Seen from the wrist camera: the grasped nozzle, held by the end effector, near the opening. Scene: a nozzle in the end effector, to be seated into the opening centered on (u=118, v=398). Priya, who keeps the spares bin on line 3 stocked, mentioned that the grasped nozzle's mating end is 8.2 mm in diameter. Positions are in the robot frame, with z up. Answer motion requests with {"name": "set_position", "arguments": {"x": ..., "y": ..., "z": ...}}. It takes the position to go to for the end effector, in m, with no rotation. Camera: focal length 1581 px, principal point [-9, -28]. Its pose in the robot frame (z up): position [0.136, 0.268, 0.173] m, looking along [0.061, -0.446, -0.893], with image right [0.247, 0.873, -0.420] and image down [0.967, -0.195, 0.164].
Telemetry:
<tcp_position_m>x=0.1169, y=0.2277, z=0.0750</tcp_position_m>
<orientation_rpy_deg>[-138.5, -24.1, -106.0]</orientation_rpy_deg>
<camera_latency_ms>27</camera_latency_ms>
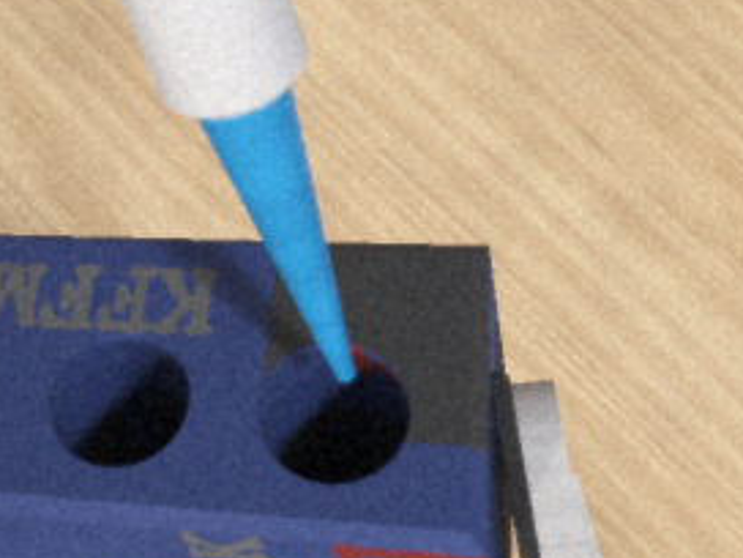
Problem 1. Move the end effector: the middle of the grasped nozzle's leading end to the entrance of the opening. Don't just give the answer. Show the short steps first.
Now at x=0.1169, y=0.2277, z=0.0750
Move by x=0.0001, y=-0.0211, z=0.0008
x: 0.1169 + 0.0001 = 0.1170
y: 0.2277 - 0.0211 = 0.2066
z: 0.0750 + 0.0008 = 0.0758
So: {"name": "set_position", "arguments": {"x": 0.1170, "y": 0.2066, "z": 0.0758}}

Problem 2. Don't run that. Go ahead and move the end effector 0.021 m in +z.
{"name": "set_position", "arguments": {"x": 0.1169, "y": 0.2277, "z": 0.0960}}

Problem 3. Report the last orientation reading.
[-138.5, -24.1, -106.0]
